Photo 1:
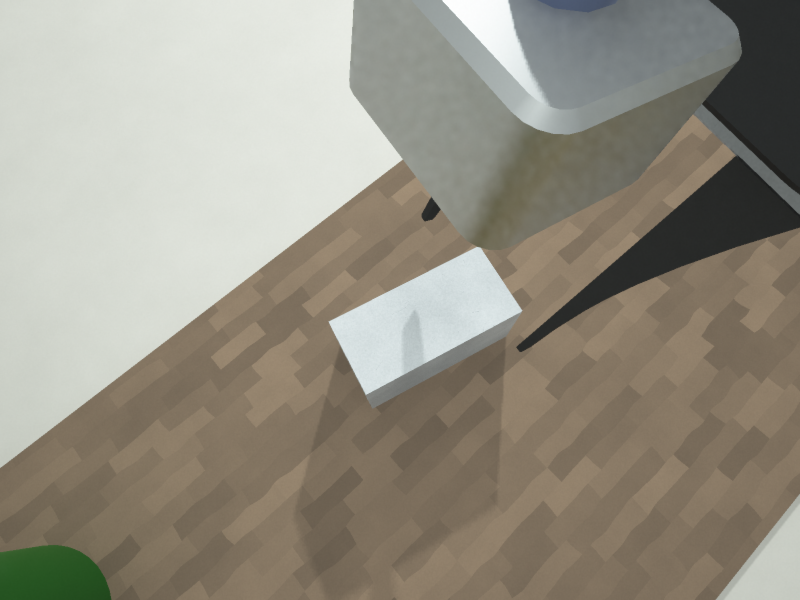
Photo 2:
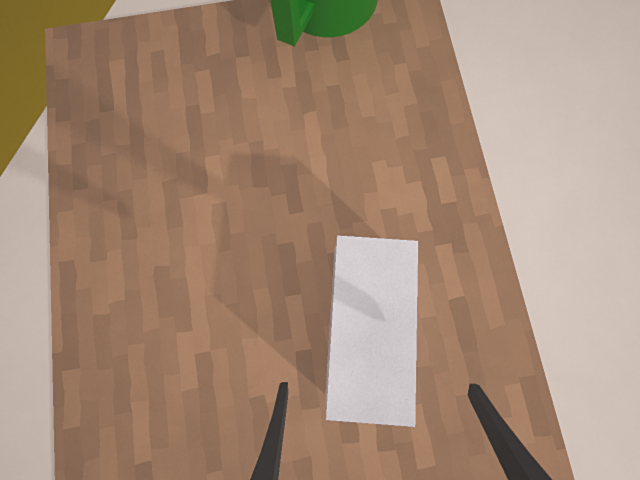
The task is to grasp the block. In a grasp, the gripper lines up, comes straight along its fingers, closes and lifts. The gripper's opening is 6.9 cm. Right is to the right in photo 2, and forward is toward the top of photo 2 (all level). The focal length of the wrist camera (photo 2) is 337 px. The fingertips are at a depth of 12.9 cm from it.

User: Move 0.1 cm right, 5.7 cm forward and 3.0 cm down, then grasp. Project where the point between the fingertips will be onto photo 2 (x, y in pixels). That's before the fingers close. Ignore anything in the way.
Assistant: [366, 252]

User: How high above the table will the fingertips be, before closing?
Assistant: 3.3 cm

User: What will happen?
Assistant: It's held firmly, and lifts cleanly.

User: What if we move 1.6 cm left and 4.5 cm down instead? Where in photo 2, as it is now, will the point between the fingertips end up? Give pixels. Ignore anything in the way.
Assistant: [332, 366]

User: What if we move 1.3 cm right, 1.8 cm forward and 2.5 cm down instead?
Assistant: [396, 334]

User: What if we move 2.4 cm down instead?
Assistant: [369, 375]

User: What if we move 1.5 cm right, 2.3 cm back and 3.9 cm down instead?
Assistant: [398, 418]
